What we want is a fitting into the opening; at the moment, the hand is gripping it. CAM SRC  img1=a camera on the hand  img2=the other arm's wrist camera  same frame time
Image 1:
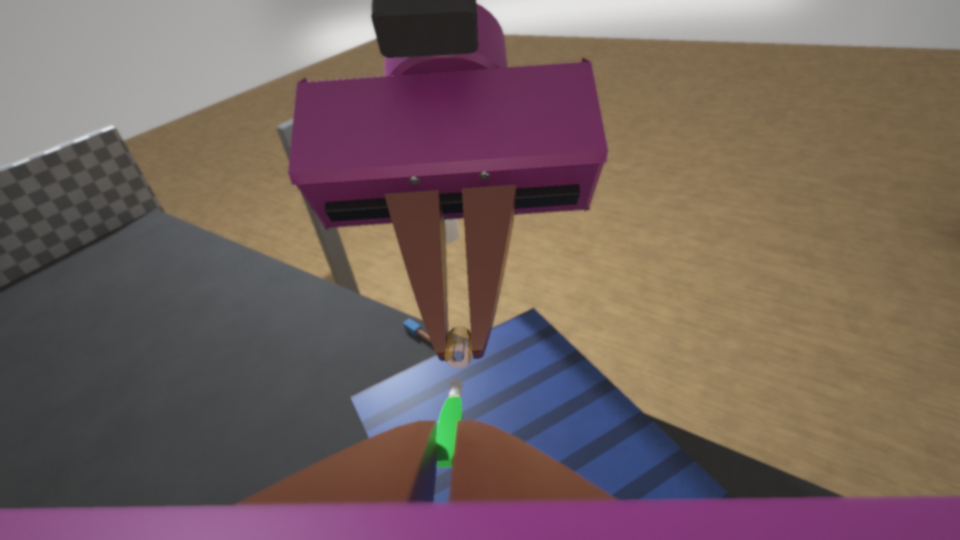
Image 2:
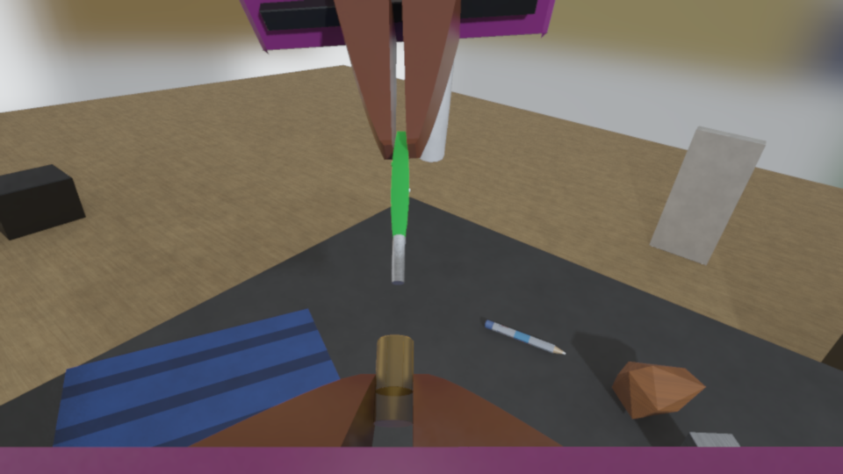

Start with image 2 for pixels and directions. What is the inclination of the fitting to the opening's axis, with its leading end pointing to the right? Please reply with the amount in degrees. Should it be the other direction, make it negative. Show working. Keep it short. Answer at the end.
Leading end at (397, 282)
50 mm back along its center line: (400, 165)
If it were straight, that would be at (401, 174)
The difference has a component of 0.6 px to the left
At about 2.47 px/mm, that's 0.6 / 2.47 = 0.2 mm
Its back end leans asin(0.2 / 50) = 0° that way
So: 0
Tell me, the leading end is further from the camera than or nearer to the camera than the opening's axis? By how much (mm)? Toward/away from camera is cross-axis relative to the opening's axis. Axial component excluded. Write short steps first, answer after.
Image 2: leading end at (397, 282), opening at (395, 340)
Image 1: leading end at (456, 384), opening at (458, 356)
Let g be the gap along the axis, d the offset away from image 2's camera, and s the offset to the right in image 2
s ≈ 0.2 mm
In image 2 it looks 19.9 mm out along the axis: 0.94 g - 0.34 d = 19.9
In image 1 it looks 10.7 mm out along the axis: 0.36 g + 0.91 d + 0.19 s = 10.7
Solving: g = 22.2 mm, d = 2.9 mm
So: 2.9 mm further
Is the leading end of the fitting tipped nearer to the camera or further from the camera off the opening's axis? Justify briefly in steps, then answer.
Leading end at (397, 282)
50 mm back along its center line: (400, 165)
If it were straight, that would be at (401, 174)
The difference has a component of 9.6 px nearer to the camera
At about 1.65 px/mm, that's 9.6 / 1.65 = 5.8 mm
Its back end leans asin(5.8 / 50) = 7° that way, so its leading end points further from the camera
So: Further
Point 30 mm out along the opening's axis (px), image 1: (455, 385)
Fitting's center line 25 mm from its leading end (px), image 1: (453, 407)
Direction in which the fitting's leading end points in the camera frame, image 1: [0.00, -0.08, 1.00]
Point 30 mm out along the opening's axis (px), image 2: (397, 259)
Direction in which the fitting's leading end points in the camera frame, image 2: [0.00, 0.90, -0.44]
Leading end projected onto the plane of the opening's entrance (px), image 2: (396, 344)
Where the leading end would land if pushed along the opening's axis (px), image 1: (458, 363)
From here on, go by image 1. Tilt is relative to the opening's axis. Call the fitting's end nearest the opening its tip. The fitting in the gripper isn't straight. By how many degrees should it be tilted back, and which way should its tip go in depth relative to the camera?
7°, tip toward the camera
